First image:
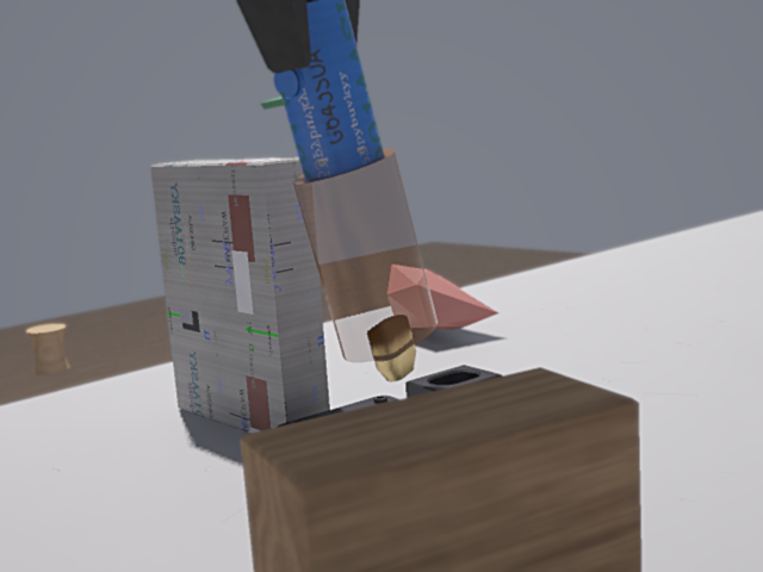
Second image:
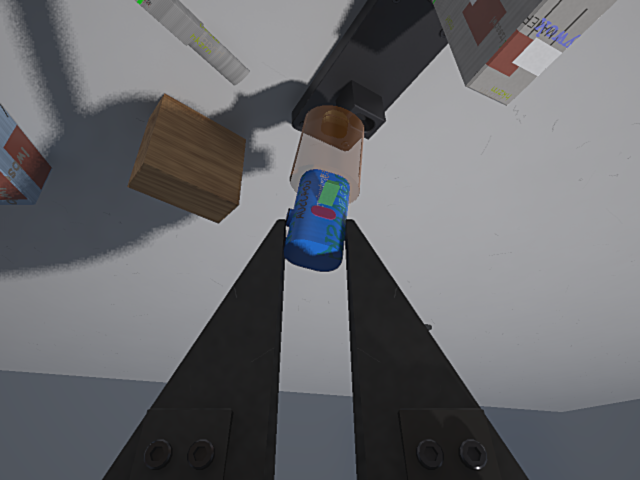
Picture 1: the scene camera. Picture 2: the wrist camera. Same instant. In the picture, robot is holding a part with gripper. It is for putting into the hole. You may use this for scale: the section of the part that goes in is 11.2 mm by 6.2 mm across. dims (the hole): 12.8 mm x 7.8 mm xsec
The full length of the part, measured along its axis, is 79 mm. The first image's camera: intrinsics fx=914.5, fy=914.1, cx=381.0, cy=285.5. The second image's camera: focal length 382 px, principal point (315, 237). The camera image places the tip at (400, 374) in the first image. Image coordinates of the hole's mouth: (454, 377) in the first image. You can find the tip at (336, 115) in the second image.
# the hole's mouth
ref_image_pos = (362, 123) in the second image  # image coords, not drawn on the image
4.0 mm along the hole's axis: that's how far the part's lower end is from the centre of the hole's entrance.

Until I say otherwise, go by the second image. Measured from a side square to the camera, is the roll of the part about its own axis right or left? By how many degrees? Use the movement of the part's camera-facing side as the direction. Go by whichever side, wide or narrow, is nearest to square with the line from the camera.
right, 9 degrees

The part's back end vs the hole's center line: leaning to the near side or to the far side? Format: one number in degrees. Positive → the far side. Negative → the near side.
-9

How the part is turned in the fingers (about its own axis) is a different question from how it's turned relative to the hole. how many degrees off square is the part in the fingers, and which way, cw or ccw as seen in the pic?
15° cw

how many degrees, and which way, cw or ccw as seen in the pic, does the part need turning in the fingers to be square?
15° ccw

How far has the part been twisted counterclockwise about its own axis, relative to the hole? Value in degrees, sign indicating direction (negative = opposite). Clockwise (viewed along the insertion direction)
17

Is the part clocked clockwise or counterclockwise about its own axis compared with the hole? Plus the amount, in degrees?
counterclockwise, 17 degrees

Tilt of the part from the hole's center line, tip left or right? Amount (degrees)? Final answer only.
right, 7 degrees

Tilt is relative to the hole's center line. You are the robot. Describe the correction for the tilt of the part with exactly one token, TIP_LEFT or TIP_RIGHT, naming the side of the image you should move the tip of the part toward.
TIP_LEFT

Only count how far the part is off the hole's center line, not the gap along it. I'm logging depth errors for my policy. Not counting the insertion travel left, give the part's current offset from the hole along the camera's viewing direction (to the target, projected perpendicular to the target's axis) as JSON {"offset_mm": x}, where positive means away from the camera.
{"offset_mm": -10.1}

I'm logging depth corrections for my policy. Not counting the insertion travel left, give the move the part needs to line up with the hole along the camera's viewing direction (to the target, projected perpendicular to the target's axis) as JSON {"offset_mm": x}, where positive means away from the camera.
{"offset_mm": 10.1}

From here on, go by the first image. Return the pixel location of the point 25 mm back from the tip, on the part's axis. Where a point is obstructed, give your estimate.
(371, 266)

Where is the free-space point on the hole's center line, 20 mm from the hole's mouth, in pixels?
(449, 291)

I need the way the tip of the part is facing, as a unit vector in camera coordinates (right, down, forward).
[0.25, 0.93, 0.27]

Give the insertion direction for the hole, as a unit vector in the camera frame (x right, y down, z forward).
[0.07, 0.98, 0.18]

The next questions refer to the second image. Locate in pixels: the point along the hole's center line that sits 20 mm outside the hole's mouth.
(366, 154)

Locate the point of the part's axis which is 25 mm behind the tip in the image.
(330, 149)

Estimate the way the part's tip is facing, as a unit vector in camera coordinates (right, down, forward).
[0.13, -0.75, 0.65]

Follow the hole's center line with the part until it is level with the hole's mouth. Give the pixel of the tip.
(335, 109)

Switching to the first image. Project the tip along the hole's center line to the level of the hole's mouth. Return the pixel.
(401, 392)

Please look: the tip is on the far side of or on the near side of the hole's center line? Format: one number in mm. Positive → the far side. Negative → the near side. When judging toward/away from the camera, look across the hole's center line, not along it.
-9.0

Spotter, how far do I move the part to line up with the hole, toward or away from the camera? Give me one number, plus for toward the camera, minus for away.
-9.0 mm
